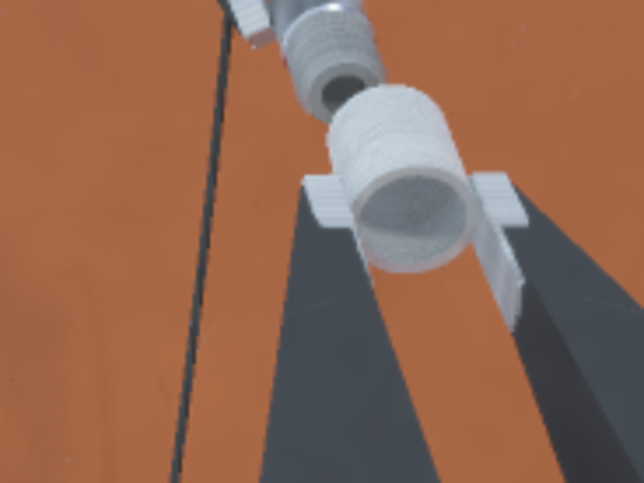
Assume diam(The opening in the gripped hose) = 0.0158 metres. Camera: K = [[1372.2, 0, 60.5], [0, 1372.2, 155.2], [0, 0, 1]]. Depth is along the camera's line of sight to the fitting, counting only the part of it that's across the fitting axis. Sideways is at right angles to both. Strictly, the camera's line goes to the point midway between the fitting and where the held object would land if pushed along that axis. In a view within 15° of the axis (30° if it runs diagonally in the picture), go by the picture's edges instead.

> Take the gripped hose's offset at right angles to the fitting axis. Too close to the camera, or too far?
Too far.
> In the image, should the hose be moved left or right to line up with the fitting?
Left
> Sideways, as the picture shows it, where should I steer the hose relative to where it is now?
Further left
